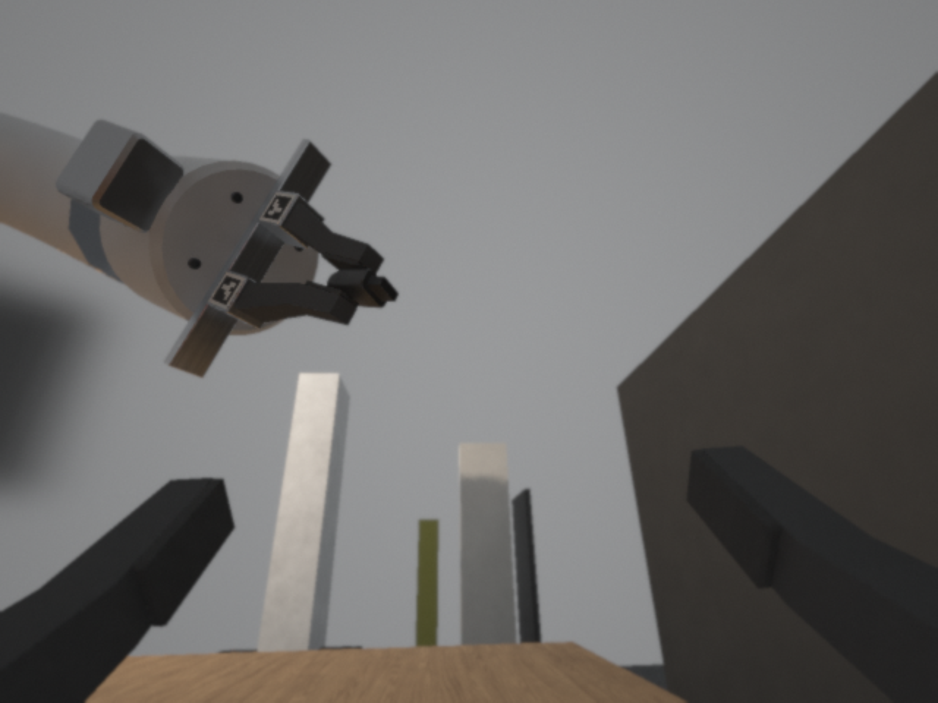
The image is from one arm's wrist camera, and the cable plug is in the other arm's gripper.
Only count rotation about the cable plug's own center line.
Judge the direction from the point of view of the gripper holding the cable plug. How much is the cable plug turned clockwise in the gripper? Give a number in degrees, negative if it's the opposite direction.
-8
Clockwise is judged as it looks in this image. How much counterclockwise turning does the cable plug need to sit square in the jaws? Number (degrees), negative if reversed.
8
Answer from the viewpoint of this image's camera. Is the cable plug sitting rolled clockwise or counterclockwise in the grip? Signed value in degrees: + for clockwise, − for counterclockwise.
8
